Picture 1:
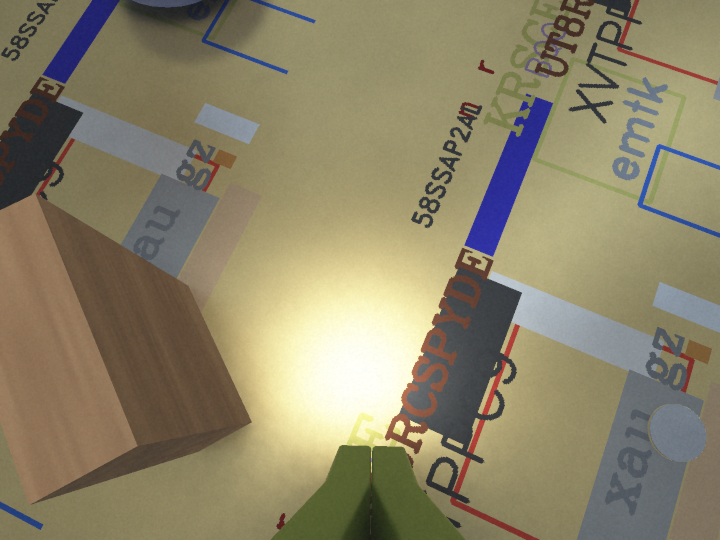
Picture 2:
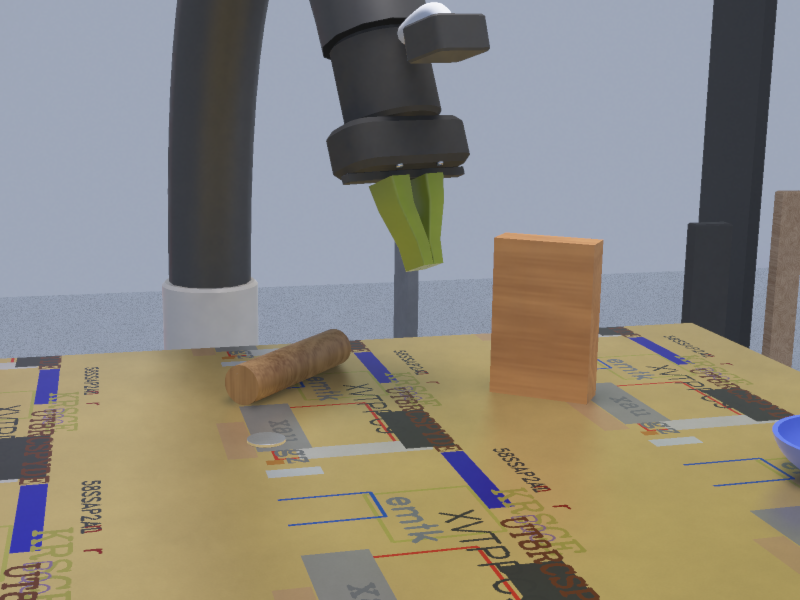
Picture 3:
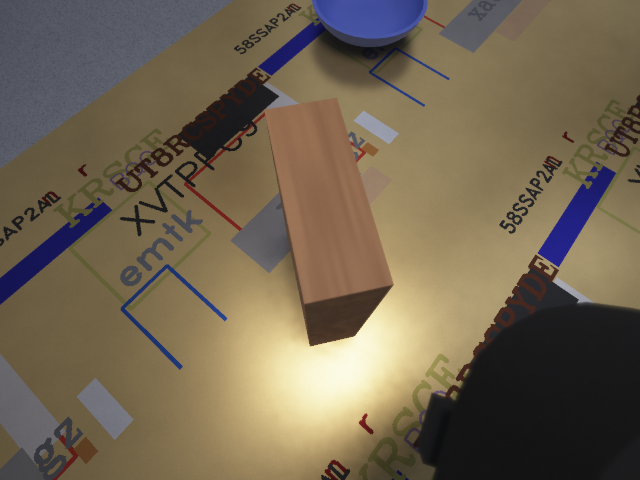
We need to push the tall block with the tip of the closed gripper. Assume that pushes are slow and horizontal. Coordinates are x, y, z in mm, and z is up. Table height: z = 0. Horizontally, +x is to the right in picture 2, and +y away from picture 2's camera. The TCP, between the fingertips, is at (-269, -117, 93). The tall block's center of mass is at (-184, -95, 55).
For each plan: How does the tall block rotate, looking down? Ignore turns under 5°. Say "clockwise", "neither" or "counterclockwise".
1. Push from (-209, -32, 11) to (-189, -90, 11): counterclockwise
